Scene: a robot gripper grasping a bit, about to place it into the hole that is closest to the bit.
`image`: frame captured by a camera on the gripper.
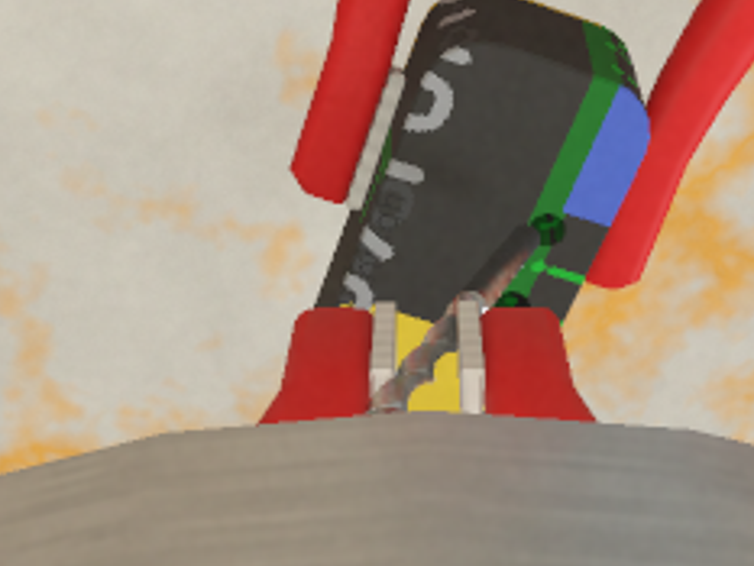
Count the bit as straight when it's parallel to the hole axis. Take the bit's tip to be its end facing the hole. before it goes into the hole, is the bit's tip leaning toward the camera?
no
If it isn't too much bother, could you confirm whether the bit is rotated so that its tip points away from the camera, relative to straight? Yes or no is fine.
Yes
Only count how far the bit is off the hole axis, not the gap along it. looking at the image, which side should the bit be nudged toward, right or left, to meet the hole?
right
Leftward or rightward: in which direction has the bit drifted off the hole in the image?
Leftward
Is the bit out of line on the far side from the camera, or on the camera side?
On the camera side, 1.6 mm.
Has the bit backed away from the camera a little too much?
No
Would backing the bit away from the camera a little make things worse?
No
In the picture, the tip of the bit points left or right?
right
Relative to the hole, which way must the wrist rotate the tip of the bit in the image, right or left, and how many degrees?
Left, 13 degrees
